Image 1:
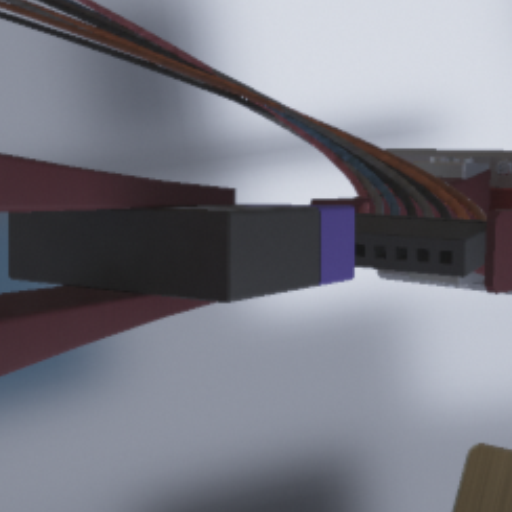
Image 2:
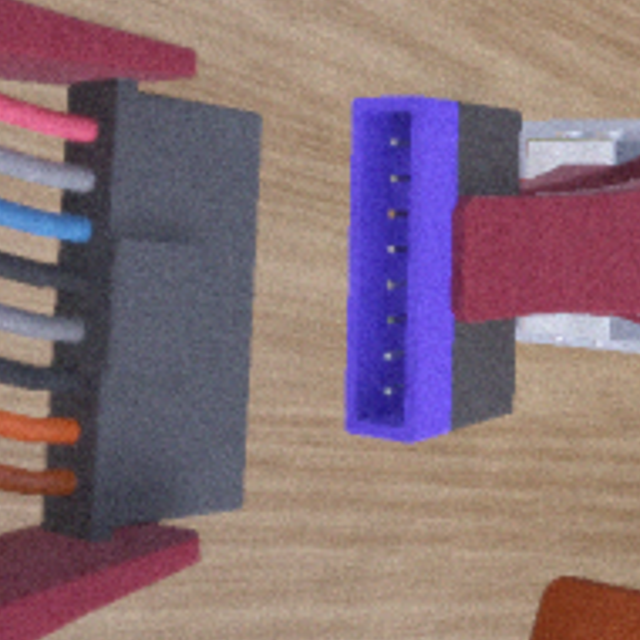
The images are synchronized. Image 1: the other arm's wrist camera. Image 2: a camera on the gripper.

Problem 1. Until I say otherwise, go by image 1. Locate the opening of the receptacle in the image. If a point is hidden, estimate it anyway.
[241, 237]
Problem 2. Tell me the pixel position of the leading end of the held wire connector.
[369, 251]
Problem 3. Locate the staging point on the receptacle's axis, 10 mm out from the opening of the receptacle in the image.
[285, 233]
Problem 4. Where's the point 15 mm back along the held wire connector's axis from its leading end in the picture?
[405, 235]
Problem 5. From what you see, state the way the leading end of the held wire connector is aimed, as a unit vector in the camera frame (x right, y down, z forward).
[-0.46, 0.13, -0.88]
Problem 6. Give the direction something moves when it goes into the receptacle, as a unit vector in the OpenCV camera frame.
[-0.53, 0.00, -0.85]
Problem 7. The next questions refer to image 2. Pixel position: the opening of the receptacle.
[383, 267]
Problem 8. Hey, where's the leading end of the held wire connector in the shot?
[231, 308]
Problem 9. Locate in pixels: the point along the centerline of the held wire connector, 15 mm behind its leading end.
[96, 304]
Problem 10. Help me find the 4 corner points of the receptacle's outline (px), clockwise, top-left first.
[362, 110], [412, 109], [404, 429], [355, 421]
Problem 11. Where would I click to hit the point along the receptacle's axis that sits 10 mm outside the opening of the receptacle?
[331, 271]
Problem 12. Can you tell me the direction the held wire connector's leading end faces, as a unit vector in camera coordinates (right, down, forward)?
[0.65, 0.08, 0.76]
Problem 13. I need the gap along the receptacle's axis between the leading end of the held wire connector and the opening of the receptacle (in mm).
31.1 mm
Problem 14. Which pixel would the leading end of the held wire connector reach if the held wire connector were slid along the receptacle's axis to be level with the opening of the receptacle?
[412, 289]
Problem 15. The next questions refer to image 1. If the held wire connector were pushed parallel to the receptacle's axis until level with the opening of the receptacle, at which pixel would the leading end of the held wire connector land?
[253, 266]
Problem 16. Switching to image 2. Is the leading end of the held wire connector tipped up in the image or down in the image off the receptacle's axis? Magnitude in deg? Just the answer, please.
down, 5°
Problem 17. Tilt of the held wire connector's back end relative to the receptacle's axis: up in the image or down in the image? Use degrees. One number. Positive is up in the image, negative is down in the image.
+5
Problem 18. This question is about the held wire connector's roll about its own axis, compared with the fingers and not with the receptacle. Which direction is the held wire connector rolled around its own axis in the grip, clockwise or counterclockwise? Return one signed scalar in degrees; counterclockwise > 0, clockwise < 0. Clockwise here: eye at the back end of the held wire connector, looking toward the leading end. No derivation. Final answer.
0
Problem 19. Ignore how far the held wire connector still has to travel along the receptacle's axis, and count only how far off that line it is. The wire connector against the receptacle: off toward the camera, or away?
toward the camera
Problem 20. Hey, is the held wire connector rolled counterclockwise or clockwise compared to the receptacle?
counterclockwise
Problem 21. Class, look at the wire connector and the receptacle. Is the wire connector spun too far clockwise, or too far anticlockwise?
anticlockwise
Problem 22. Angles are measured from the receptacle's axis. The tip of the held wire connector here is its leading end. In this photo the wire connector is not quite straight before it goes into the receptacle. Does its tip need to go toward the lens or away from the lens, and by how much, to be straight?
Away from the lens, 7°
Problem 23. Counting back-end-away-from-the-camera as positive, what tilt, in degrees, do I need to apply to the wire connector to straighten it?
-7 degrees
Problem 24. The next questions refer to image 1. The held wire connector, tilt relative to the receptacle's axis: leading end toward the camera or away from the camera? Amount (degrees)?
toward, 3°
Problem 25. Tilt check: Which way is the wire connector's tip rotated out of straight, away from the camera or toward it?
The tip is rotated 3° toward the camera.
